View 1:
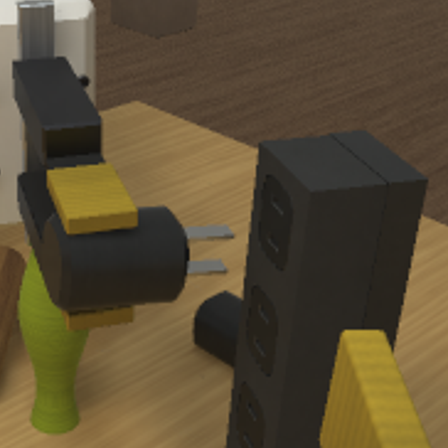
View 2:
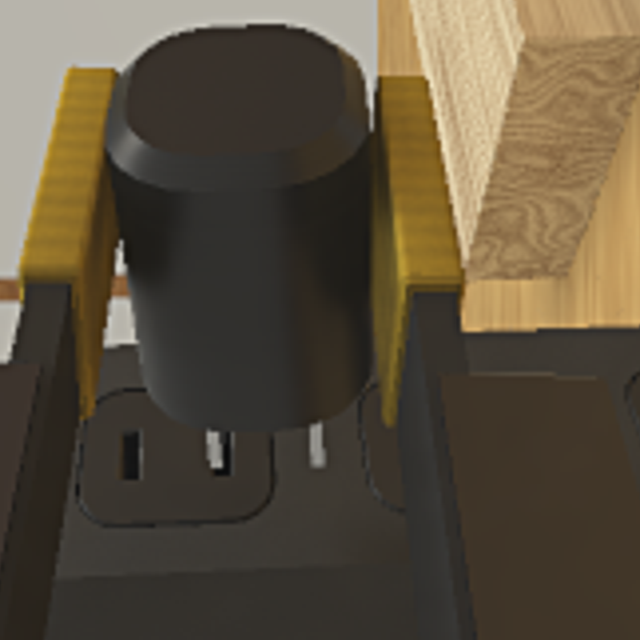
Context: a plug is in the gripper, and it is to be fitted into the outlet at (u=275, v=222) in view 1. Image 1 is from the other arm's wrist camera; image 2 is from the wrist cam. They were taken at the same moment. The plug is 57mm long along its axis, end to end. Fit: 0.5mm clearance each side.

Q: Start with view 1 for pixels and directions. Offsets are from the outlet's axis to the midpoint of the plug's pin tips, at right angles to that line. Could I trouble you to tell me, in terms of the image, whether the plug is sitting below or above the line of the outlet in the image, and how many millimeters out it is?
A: Below, 6.4 mm
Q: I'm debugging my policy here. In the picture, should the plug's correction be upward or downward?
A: Upward
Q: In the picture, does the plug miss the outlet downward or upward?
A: It misses downward in the picture.
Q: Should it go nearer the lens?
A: Yes
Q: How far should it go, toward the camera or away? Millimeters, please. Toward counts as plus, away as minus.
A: +12.9 mm
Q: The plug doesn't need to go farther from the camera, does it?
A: No, it doesn't.
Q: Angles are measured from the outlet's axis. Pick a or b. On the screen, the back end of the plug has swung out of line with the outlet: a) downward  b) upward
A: b
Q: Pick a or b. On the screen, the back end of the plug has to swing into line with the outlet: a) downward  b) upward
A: a
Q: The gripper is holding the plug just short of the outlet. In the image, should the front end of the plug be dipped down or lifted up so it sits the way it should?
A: up
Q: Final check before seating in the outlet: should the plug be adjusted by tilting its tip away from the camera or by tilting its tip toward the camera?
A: It should be adjusted by tilting its tip 3° toward the camera.
